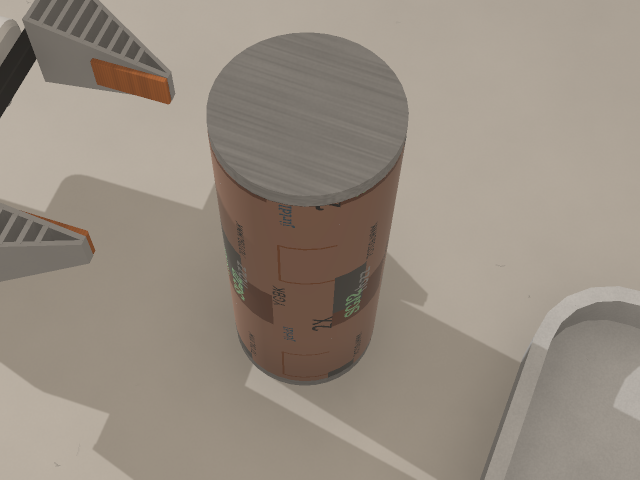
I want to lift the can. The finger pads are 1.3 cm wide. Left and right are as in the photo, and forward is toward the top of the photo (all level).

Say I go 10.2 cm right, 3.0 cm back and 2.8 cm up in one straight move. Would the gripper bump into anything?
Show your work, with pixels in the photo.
Path of the gripper's tip: [131, 163] to [443, 197]
Height above the table: 6.0 cm to 8.8 cm
After 5.2 cm, a finger hits the can at [235, 271].
Answer: Yes.
